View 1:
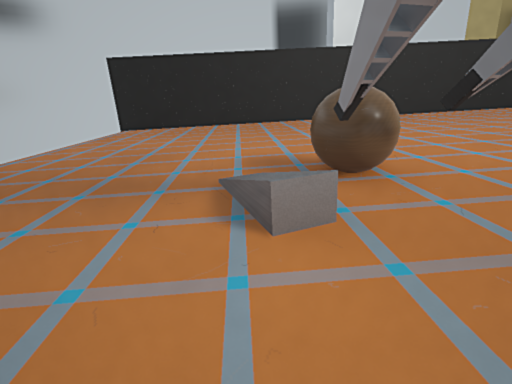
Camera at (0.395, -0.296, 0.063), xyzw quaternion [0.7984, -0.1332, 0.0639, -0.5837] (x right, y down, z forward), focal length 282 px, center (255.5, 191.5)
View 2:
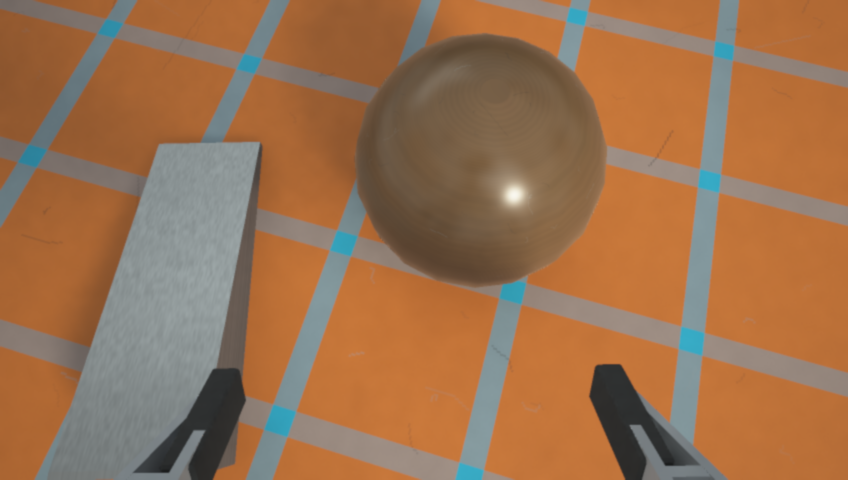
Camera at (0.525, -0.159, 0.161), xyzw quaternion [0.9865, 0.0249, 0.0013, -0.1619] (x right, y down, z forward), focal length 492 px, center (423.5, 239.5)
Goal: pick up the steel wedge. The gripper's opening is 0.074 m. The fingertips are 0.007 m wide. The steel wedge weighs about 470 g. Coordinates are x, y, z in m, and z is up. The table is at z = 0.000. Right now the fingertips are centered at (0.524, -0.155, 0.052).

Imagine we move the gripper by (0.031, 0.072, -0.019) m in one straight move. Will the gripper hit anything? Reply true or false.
true

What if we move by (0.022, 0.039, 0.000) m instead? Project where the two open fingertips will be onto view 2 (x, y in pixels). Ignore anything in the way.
(362, 219) and (673, 217)

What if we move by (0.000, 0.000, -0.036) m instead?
(287, 389) and (548, 386)

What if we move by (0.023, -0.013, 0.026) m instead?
(320, 470) and (796, 463)

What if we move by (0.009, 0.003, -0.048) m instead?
(328, 381) and (568, 378)
